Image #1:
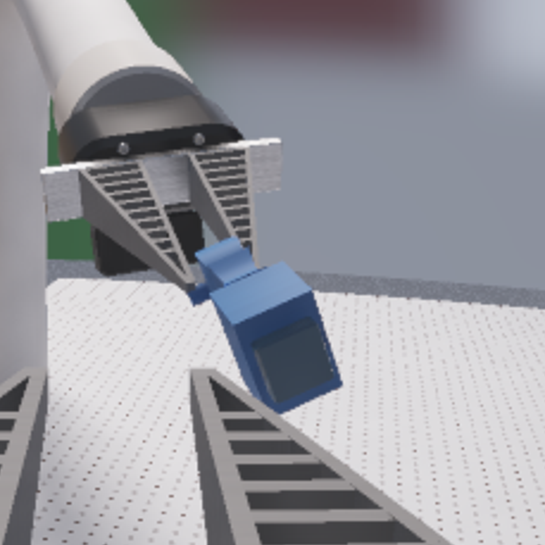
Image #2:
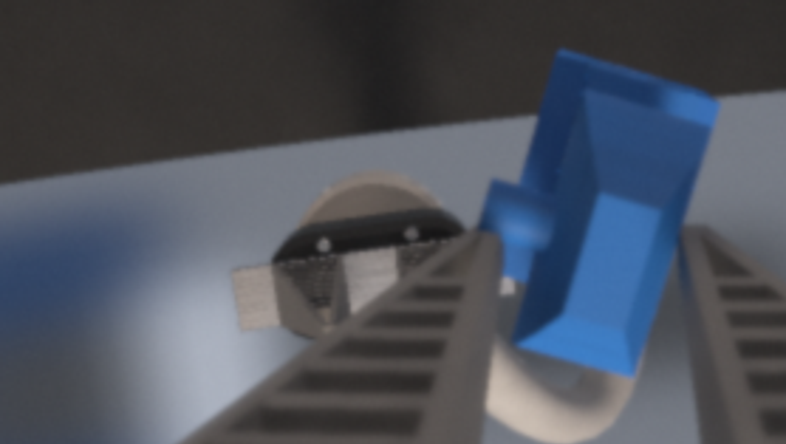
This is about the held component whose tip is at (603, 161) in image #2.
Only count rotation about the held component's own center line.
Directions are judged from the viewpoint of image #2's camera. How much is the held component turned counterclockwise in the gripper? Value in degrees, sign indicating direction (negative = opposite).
-16.4
